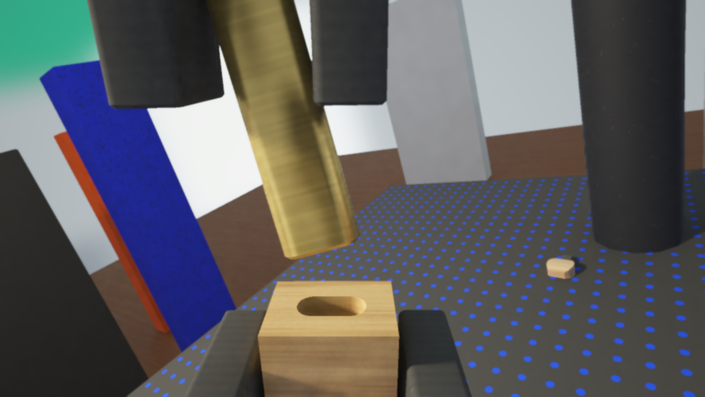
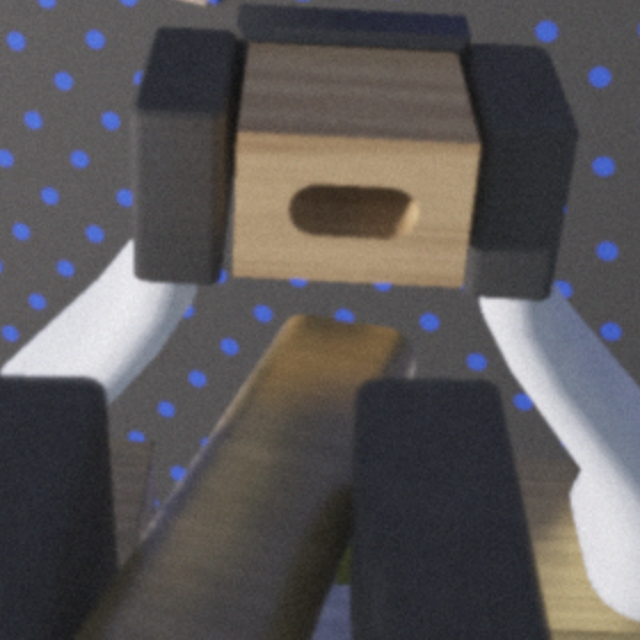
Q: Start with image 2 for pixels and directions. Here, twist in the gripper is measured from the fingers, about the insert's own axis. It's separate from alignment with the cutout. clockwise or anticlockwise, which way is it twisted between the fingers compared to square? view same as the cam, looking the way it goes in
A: clockwise
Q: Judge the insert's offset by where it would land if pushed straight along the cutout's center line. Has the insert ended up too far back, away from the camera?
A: Yes
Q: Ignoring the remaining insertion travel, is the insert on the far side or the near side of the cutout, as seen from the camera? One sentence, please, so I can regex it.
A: It is on the far side.
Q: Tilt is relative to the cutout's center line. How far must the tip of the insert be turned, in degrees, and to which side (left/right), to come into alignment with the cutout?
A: 13.8 degrees, left
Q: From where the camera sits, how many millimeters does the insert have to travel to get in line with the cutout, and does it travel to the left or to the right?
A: 0.9 mm, to the right
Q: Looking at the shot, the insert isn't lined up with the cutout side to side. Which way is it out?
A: Left
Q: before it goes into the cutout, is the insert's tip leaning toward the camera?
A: no
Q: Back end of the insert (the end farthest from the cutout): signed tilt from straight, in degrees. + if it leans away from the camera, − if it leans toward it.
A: -13.7°
